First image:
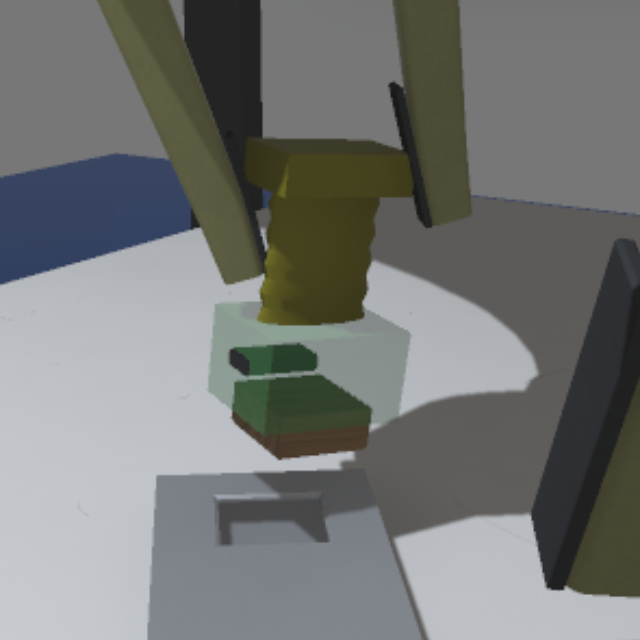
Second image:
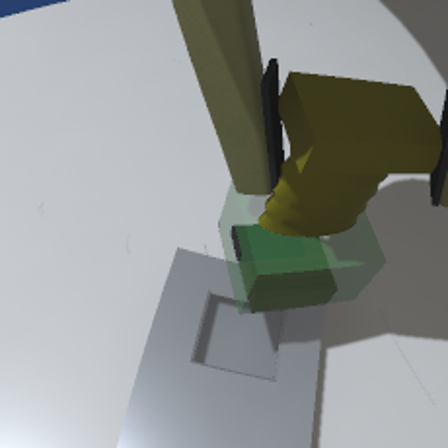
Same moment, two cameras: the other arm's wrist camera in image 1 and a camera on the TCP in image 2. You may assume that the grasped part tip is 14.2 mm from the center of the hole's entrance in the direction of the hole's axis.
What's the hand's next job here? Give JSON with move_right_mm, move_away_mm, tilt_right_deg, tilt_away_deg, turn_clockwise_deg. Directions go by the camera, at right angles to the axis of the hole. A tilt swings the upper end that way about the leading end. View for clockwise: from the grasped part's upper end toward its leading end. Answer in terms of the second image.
{"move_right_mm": -6.4, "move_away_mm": -17.3, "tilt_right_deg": -6, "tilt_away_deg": -1, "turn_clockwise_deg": 24}

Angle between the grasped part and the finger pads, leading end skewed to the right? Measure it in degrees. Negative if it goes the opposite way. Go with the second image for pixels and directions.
-21

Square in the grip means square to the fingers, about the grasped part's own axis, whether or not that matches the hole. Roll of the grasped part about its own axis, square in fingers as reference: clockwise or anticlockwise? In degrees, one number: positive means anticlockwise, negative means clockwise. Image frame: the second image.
+24

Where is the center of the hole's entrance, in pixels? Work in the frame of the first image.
(271, 517)

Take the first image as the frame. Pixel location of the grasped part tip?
(297, 436)

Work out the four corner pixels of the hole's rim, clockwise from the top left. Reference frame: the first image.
(217, 496), (319, 493), (330, 540), (220, 544)

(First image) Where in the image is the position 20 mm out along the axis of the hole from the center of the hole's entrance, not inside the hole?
(271, 441)

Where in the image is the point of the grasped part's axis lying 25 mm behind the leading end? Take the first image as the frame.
(308, 341)

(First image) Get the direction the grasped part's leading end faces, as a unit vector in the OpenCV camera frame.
[-0.08, 0.92, 0.38]

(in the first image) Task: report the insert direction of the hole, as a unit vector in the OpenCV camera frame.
[0.03, 0.92, 0.39]

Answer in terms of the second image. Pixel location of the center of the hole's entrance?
(240, 334)

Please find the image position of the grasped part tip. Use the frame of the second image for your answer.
(278, 275)

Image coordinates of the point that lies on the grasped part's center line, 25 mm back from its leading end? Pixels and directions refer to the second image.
(302, 232)

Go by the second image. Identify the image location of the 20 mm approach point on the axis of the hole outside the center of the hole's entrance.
(247, 306)

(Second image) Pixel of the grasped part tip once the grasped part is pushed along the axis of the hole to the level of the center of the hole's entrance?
(271, 296)

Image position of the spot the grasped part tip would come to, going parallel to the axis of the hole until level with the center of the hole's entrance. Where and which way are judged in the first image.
(297, 487)
